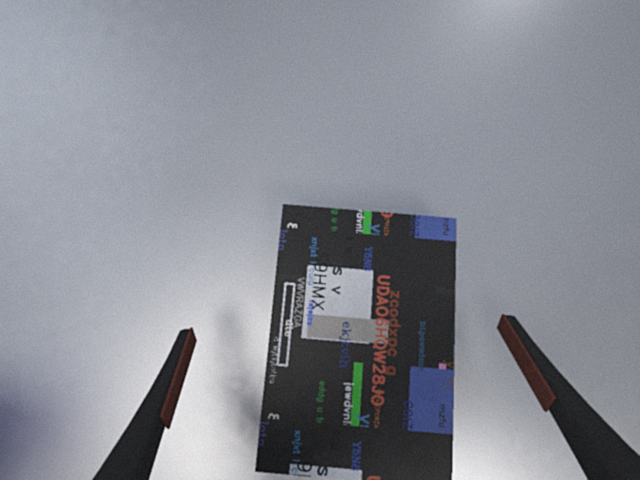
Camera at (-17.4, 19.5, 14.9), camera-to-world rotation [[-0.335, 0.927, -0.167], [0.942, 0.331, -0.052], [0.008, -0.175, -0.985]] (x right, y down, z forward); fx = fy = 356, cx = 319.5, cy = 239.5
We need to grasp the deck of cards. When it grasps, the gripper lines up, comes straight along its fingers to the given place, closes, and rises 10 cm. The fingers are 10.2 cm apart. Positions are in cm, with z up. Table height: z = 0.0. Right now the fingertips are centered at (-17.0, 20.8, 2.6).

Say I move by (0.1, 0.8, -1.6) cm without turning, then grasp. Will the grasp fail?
No.

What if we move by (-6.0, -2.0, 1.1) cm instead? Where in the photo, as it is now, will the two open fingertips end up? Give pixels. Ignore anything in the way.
(200, 140) and (503, 130)

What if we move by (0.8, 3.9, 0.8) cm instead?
(296, 407) and (628, 392)

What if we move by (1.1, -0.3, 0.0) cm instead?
(173, 364) and (481, 350)

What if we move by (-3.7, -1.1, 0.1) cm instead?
(205, 220) and (495, 209)

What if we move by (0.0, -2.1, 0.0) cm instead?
(137, 310) and (438, 298)

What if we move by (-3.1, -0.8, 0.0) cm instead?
(208, 238) and (498, 227)

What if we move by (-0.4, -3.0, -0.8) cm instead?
(131, 294) and (412, 282)

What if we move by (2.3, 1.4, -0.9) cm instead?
(215, 411) and (508, 398)
